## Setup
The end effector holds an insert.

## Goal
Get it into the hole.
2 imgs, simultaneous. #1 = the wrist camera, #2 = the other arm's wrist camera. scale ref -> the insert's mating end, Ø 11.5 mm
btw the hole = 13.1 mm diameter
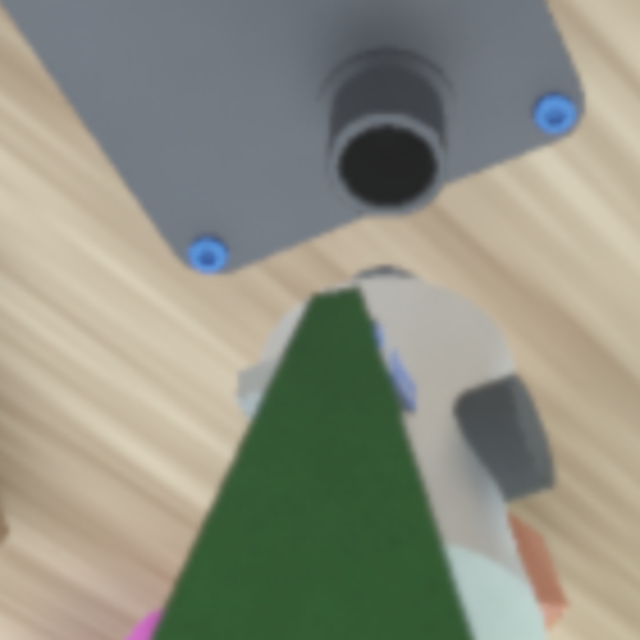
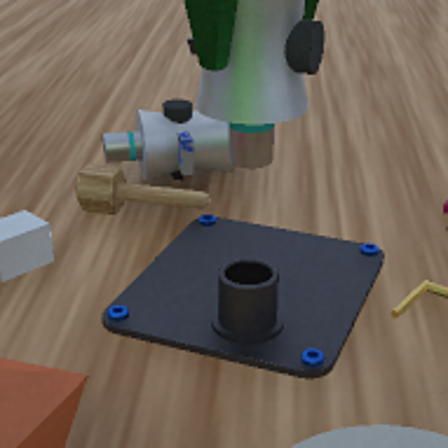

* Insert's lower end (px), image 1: (385, 303)
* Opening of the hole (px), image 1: (387, 168)
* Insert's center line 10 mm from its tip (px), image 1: (385, 356)
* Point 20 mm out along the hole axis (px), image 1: (388, 248)
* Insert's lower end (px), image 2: (250, 160)
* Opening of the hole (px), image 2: (248, 272)
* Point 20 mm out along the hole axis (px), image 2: (249, 207)
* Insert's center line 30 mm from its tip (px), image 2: (253, 41)
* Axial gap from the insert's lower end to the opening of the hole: 32.8 mm
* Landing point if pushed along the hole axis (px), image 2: (248, 270)
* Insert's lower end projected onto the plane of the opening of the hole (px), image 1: (384, 164)
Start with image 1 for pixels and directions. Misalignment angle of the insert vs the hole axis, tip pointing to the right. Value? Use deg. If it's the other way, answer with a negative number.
0.0
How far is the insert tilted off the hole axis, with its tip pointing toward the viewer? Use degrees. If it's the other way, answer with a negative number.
0.0
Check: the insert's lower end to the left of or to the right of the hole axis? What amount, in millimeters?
Left, 0.5 mm
